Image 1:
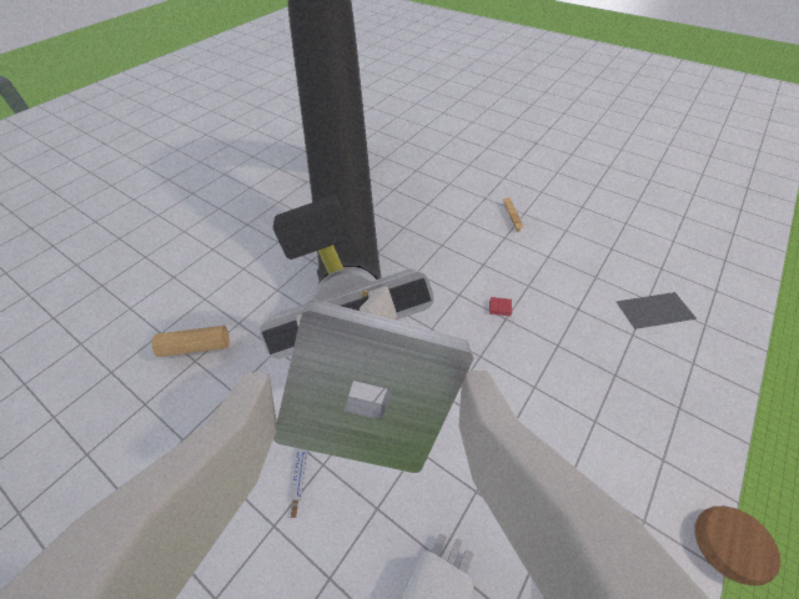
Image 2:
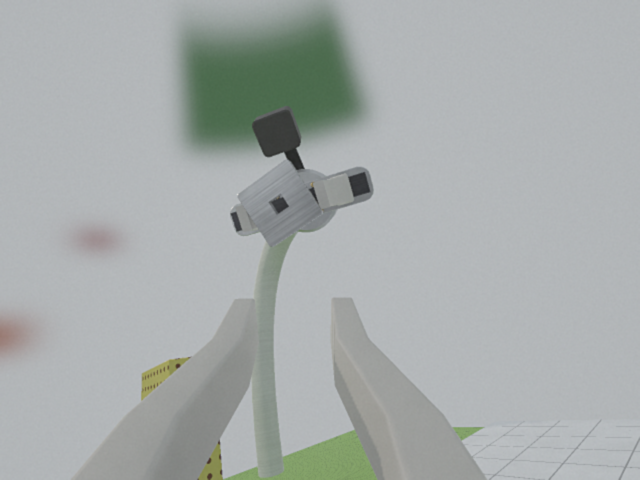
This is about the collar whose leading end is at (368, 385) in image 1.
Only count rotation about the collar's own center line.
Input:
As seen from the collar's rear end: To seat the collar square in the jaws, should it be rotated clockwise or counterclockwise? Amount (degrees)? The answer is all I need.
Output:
counterclockwise, 17 deg

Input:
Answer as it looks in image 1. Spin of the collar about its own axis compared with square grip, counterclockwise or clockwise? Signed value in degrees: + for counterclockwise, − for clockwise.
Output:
-17

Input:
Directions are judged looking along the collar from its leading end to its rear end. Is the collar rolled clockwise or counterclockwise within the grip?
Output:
counterclockwise

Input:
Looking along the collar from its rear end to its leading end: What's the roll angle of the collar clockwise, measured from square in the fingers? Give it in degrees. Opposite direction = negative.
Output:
17
